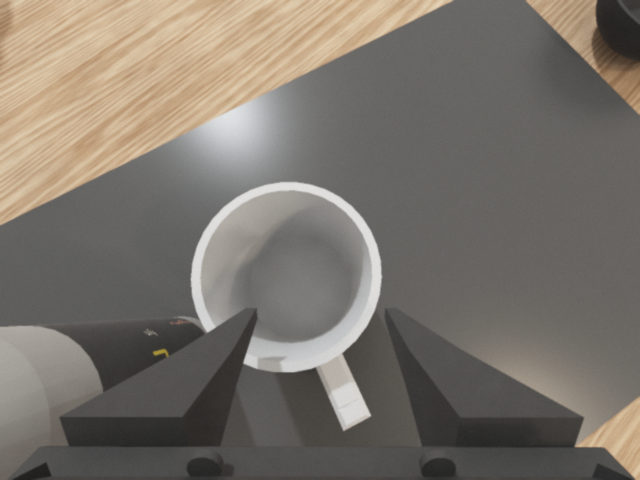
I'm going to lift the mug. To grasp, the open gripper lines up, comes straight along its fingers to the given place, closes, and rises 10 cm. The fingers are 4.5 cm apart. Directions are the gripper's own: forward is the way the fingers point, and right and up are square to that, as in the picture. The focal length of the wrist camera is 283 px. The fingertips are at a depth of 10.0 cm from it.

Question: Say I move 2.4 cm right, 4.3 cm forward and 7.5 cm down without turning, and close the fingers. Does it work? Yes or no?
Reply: No
